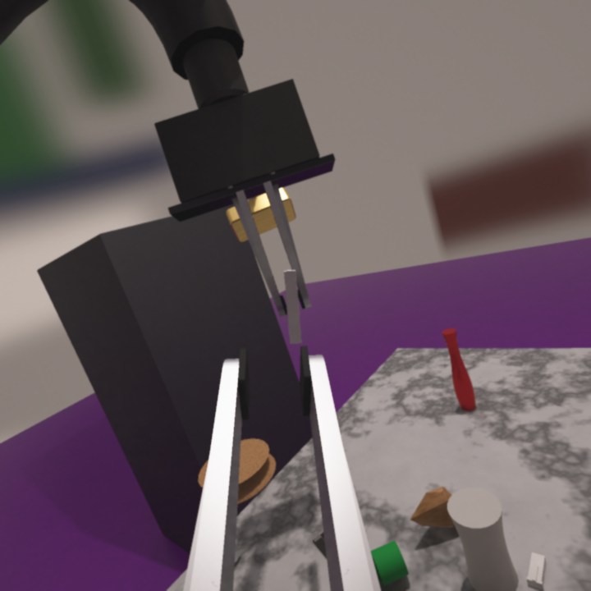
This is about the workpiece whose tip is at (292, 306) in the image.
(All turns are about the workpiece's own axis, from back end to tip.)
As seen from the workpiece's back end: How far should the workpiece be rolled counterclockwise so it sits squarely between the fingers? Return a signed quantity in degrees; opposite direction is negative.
-14

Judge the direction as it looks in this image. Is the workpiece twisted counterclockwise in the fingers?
no

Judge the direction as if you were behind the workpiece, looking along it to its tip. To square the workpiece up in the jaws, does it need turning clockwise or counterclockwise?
clockwise

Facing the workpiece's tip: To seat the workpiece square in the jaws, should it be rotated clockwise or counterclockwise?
counterclockwise
